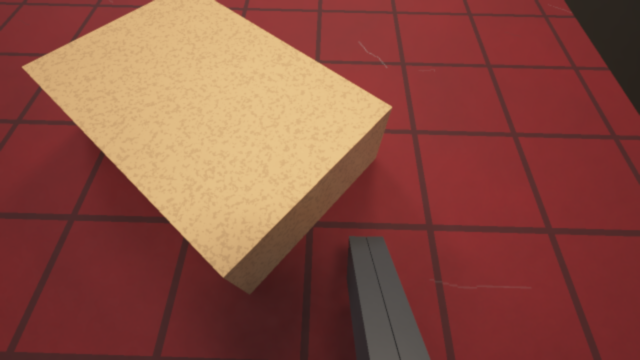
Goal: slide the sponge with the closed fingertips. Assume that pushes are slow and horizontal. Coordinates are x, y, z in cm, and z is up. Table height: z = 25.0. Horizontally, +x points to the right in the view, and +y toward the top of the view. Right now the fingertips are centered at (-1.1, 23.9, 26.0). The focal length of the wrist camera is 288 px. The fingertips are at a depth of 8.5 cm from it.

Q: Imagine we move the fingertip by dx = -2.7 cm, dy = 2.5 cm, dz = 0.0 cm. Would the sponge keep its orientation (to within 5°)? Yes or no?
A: Yes

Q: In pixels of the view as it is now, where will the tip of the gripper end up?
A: (278, 181)
